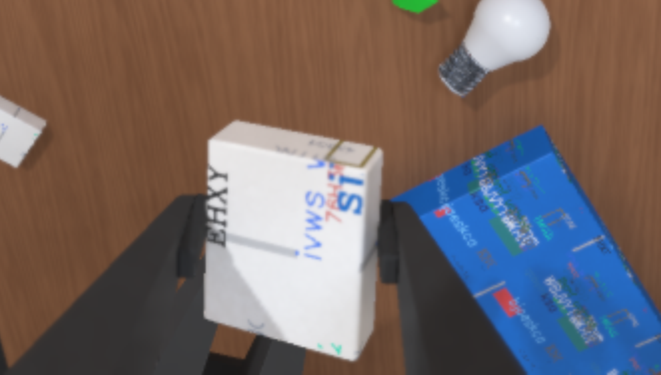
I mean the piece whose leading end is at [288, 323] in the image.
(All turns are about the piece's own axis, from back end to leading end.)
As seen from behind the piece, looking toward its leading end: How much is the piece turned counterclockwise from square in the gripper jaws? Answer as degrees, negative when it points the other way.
-21
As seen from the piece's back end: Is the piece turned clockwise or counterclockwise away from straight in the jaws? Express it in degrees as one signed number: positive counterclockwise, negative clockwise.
-21
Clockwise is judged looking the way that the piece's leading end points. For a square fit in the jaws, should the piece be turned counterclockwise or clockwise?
counterclockwise
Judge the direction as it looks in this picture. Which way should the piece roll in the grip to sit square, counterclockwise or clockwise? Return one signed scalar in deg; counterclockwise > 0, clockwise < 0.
21
